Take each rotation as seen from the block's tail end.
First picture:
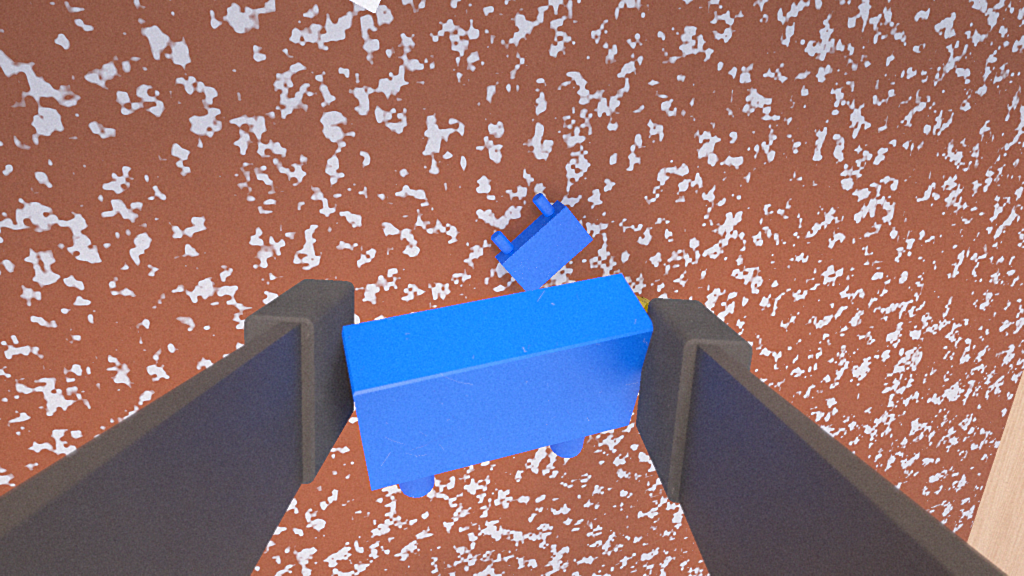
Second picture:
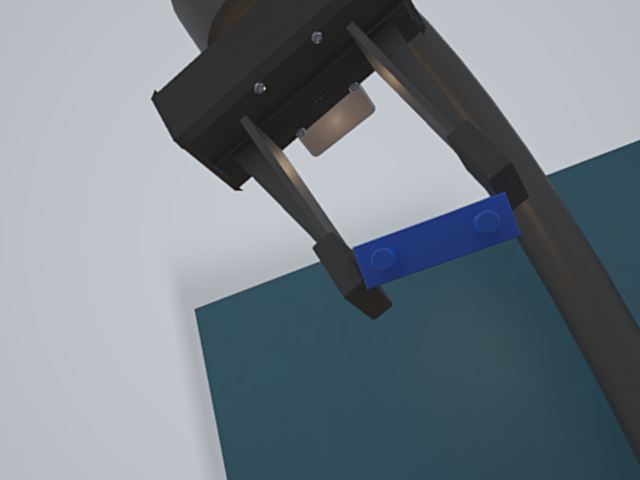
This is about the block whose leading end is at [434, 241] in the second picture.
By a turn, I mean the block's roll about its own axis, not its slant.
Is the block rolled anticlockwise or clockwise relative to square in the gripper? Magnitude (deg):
Anticlockwise, 19°
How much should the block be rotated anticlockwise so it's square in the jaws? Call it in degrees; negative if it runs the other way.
-19
